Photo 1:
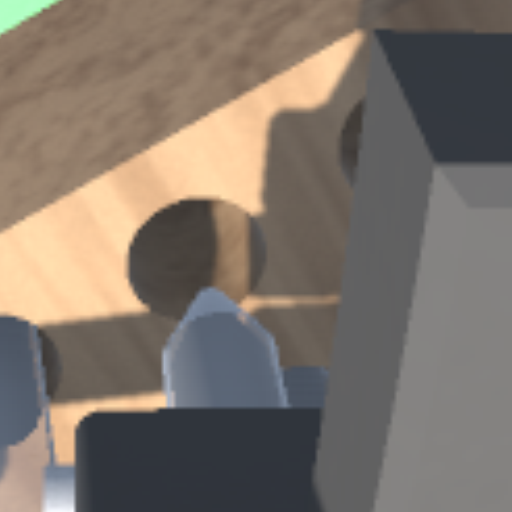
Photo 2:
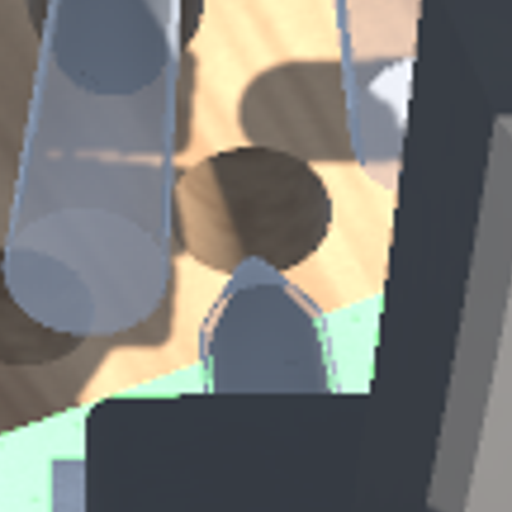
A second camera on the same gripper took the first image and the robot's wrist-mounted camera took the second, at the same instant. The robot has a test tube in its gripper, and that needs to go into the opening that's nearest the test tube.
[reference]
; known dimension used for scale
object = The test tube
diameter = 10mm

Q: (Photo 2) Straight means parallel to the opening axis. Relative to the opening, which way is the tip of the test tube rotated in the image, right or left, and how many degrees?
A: Left, 5 degrees
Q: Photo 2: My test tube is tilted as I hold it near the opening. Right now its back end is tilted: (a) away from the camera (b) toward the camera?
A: b
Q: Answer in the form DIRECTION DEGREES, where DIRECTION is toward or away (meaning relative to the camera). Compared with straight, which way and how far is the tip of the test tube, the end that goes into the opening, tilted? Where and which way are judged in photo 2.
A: away 3
